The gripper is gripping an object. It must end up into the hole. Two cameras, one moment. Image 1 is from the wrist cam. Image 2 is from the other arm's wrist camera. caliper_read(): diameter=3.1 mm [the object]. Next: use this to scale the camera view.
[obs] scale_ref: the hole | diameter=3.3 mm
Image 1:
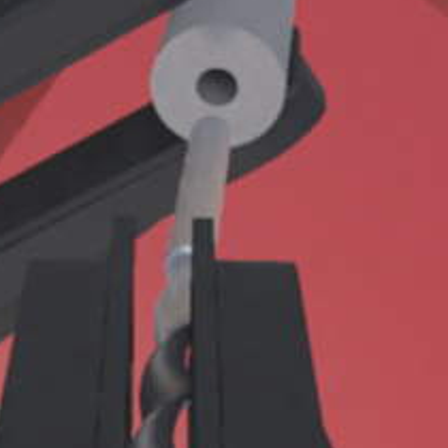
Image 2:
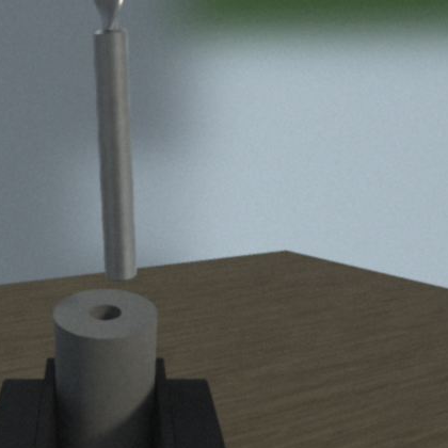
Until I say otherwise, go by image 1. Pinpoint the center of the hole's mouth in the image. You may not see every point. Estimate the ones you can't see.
(217, 87)
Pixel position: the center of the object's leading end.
(211, 132)
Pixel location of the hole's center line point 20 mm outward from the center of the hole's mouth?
(190, 211)
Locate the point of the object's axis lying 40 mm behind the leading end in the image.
(162, 424)
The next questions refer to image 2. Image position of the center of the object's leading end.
(120, 277)
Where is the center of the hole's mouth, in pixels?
(105, 312)
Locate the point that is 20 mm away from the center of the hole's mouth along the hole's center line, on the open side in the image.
(105, 114)
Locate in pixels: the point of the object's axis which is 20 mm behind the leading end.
(111, 63)
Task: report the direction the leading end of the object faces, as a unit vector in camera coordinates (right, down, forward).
[0.05, 0.92, 0.39]
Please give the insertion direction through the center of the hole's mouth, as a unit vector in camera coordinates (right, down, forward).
[0.00, 0.89, 0.45]
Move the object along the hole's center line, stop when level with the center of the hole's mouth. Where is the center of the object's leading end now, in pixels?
(120, 317)
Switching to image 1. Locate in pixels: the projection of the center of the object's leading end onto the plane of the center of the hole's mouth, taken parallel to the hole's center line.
(216, 108)
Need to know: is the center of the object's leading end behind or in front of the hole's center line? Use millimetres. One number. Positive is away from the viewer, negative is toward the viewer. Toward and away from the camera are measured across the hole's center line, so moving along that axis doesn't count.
1.8
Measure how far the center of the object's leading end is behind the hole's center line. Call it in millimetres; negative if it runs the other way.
1.8
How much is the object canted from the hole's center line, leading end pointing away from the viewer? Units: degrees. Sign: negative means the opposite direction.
5
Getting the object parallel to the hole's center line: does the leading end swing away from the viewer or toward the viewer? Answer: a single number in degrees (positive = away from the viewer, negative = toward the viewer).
-5
